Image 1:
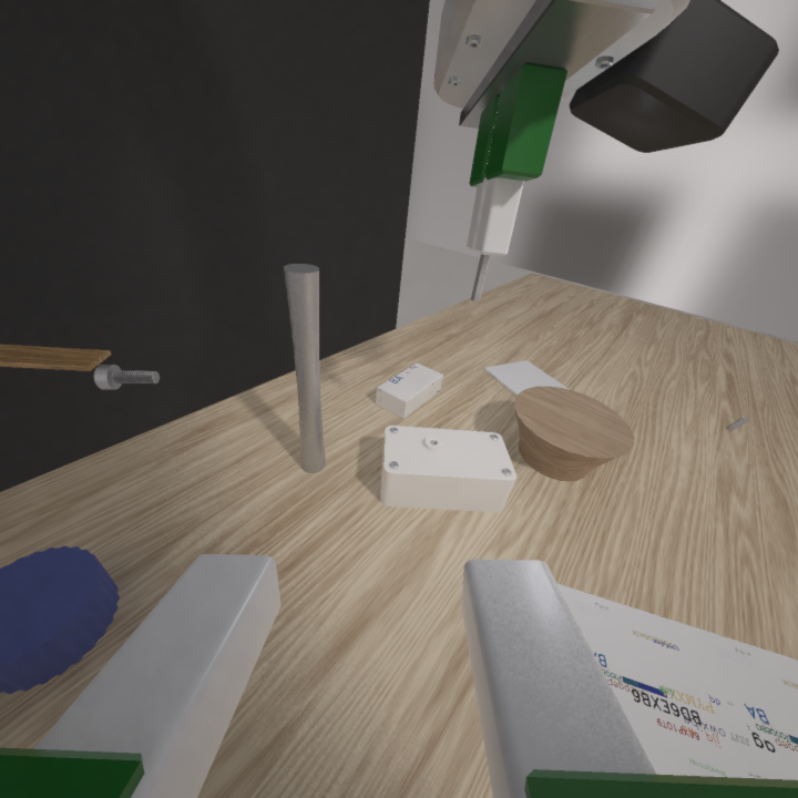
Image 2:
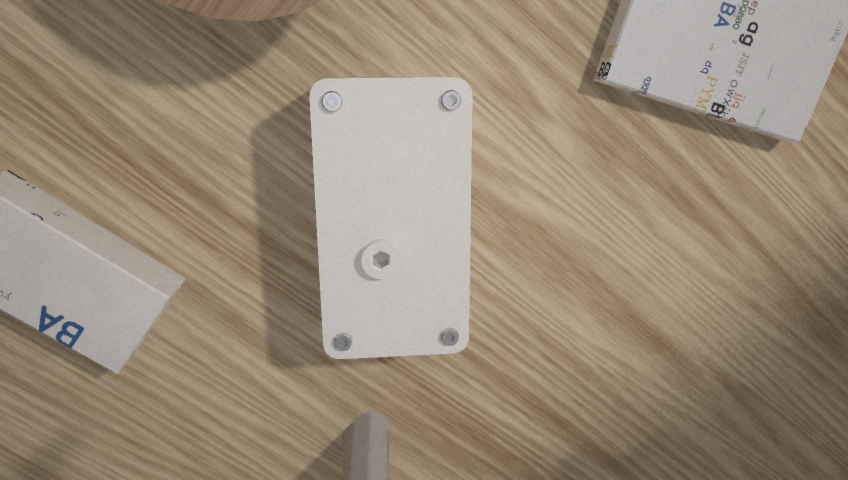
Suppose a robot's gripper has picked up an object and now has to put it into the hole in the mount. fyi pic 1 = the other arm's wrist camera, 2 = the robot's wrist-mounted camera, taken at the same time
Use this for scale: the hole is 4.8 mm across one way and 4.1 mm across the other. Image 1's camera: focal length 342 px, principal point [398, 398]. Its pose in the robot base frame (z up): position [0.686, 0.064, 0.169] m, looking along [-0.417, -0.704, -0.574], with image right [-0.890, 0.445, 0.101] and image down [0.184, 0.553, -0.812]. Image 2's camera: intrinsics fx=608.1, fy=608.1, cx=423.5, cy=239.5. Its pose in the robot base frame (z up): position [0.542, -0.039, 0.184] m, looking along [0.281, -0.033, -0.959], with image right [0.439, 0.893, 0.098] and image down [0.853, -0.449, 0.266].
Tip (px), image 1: [475, 300]
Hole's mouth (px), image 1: [433, 441]
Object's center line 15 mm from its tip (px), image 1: [482, 267]
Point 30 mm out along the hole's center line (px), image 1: [442, 401]
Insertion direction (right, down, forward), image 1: [-0.10, 0.81, 0.57]
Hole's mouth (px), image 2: [380, 260]
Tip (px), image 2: [371, 424]
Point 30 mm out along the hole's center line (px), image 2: [384, 302]
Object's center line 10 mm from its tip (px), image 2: [369, 476]
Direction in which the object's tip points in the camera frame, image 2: [-0.06, -0.26, 0.96]
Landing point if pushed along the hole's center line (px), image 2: [366, 238]
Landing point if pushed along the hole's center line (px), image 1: [442, 438]
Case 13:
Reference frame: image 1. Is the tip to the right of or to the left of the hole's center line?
Right
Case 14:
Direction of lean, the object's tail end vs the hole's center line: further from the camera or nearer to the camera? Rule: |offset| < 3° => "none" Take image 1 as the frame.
none
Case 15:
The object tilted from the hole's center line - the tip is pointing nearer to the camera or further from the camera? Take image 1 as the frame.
Nearer
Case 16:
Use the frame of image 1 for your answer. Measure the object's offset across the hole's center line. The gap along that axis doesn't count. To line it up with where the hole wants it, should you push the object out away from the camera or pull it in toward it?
Pull in
